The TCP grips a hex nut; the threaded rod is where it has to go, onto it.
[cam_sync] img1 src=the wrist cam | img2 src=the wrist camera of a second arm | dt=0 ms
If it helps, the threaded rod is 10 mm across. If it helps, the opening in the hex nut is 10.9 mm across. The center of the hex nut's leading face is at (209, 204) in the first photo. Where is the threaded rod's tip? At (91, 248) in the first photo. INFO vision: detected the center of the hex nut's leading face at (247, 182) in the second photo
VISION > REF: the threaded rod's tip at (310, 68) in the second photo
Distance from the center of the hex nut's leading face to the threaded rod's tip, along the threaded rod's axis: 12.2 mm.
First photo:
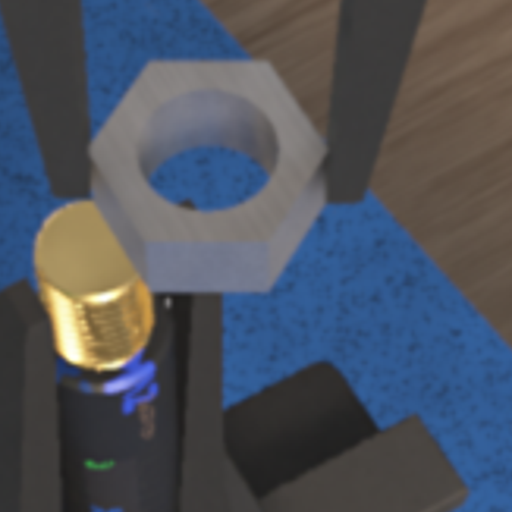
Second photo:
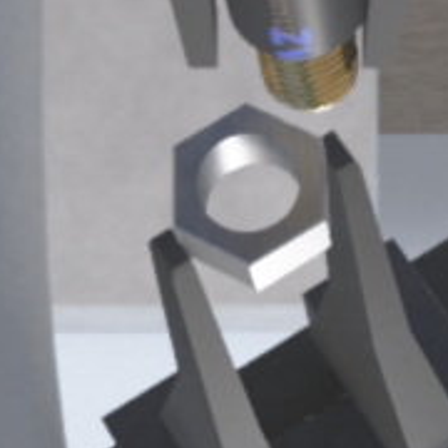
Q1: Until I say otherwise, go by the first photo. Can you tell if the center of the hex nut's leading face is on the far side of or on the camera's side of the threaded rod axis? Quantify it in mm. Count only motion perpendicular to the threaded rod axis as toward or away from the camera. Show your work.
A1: The first photo: leading end at (209, 204), threaded rod at (91, 248)
The second photo: leading end at (247, 182), threaded rod at (310, 68)
Let g be the gap along the axis, d the offset away from the first photo's camera, and s the offset to the right in the first photo
s ≈ 9.9 mm
In the first photo it looks 2.5 mm out along the axis: 0.44 g + 0.89 d - 0.05 s = 2.5
In the second photo it looks 10.7 mm out along the axis: 0.45 g - 0.84 d + 0.3 s = 10.7
Solving: g = 12.2 mm, d = -2.7 mm
So: camera's side, 2.7 mm
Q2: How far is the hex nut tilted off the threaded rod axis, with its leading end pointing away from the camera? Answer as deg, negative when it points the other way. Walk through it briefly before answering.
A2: Leading end at (209, 204)
10 mm back along its center line: (207, 139)
If it were straight, that would be at (209, 143)
The difference has a component of 4.4 px away from the camera
At about 11.56 px/mm, that's 4.4 / 11.56 = 0.4 mm
Its back end leans asin(0.4 / 10) = 2° that way, so its leading end points towards the camera
So: -2
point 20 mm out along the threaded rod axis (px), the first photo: (79, 133)
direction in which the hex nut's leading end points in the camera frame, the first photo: [0.02, 0.50, 0.87]
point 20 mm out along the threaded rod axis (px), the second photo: (323, 148)
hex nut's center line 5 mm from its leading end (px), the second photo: (252, 198)
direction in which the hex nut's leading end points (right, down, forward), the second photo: [-0.08, -0.40, -0.91]
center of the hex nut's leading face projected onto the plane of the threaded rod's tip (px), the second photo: (235, 135)
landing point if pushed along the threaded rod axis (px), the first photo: (210, 271)
